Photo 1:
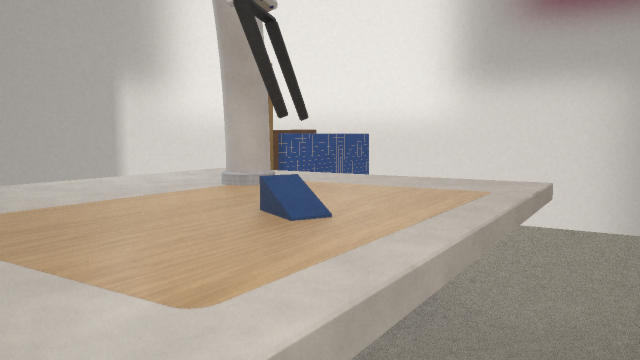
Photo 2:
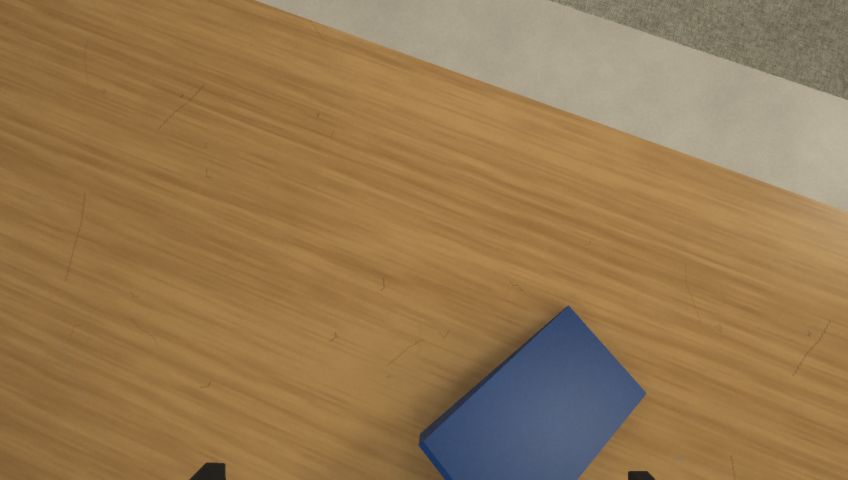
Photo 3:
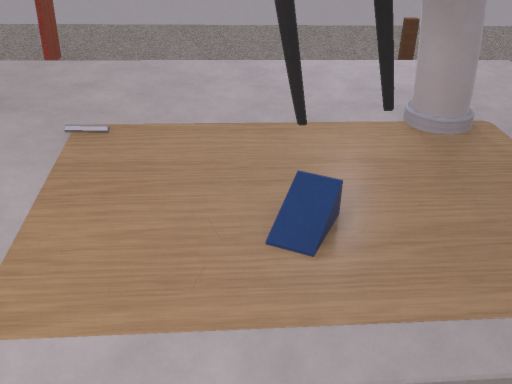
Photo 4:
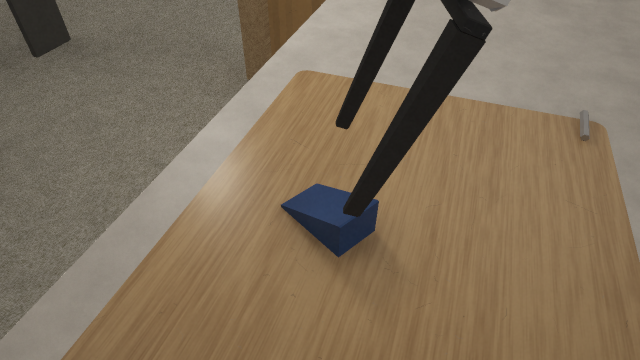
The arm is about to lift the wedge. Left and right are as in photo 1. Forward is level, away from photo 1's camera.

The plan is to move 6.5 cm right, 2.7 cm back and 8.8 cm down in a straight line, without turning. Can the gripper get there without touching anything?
Yes
